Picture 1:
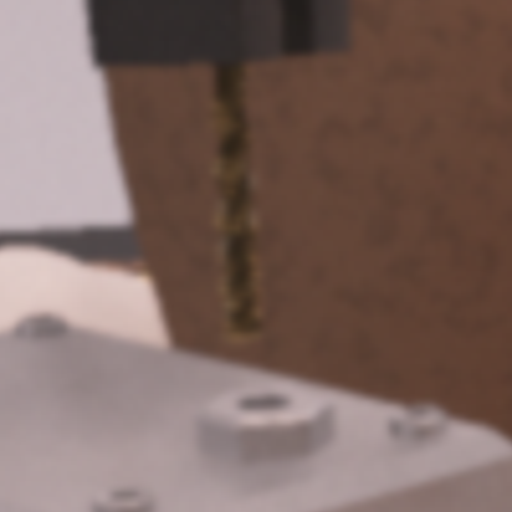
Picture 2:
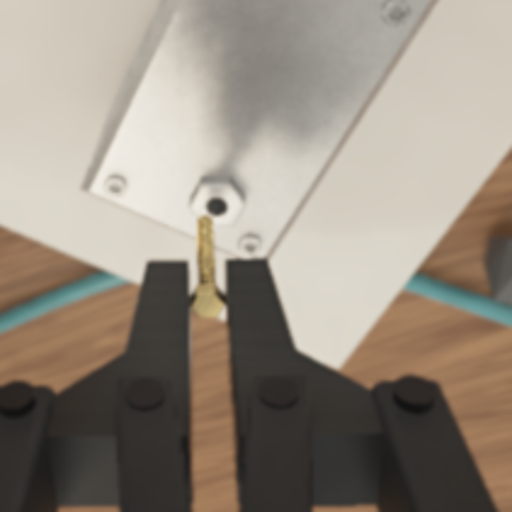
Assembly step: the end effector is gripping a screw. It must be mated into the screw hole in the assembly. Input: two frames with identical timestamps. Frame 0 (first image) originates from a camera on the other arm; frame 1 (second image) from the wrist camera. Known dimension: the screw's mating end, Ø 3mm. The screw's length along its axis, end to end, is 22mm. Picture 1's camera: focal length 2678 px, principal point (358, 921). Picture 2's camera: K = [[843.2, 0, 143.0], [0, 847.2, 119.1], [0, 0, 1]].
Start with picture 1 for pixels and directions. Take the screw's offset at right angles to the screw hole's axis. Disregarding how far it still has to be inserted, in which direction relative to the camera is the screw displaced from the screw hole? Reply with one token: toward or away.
toward
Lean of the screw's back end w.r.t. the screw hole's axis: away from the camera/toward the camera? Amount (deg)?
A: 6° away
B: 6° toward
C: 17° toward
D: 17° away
A
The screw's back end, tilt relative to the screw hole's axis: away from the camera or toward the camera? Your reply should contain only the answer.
away
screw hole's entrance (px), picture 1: (264, 402)
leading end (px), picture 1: (243, 337)
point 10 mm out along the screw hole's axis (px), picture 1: (255, 265)
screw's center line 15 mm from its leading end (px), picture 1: (231, 120)
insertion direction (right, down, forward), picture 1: [0.05, 0.90, 0.43]
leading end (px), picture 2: (204, 221)
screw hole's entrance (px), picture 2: (216, 206)
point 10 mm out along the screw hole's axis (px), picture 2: (213, 241)
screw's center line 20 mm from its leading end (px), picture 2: (207, 295)
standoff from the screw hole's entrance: 5 mm
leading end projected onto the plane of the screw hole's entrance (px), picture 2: (207, 204)
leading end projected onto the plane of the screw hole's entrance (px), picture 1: (248, 408)
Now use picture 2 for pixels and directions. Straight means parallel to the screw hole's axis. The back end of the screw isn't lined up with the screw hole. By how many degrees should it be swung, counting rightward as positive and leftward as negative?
-5°
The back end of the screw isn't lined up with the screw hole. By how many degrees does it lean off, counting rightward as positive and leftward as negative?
+5°
